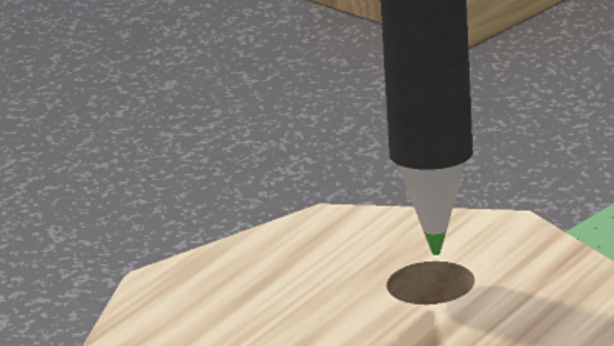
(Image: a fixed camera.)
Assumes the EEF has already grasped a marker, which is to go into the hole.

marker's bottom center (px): (436, 253)
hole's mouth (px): (430, 282)
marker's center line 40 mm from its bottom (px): (425, 46)
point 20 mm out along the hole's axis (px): (423, 186)
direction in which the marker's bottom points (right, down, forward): [0.02, 0.90, 0.43]
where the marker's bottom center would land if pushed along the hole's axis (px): (439, 291)

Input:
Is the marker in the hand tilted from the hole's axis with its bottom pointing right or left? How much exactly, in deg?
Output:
left, 1 degree

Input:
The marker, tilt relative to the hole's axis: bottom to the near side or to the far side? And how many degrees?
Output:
near side, 4 degrees

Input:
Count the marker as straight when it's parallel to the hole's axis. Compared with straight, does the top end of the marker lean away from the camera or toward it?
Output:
away

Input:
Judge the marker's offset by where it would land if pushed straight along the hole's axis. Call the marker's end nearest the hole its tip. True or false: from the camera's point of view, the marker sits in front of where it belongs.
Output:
True

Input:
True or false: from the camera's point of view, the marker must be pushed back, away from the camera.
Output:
True
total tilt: 5 degrees
